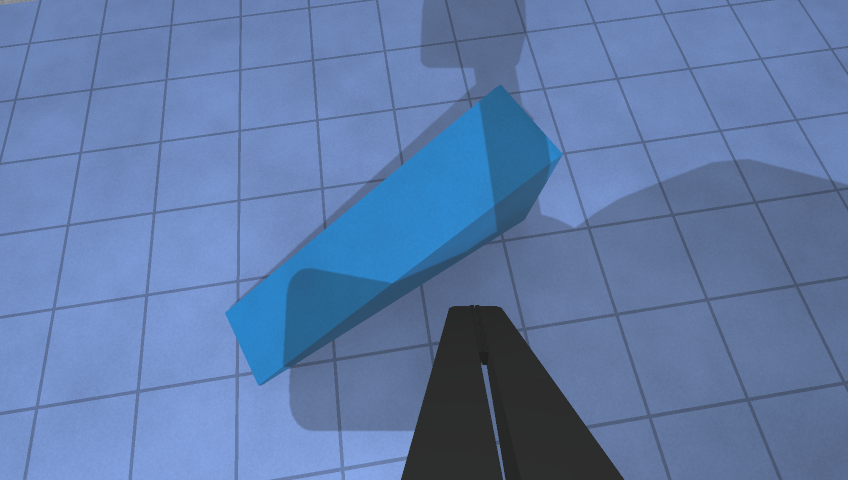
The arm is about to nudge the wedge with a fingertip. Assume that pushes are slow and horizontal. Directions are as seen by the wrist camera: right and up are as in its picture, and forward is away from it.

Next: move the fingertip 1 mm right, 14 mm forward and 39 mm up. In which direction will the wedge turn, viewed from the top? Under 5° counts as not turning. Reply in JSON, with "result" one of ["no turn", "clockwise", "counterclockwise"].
{"result": "counterclockwise"}

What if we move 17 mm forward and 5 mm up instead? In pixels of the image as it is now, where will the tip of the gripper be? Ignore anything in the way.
[468, 289]
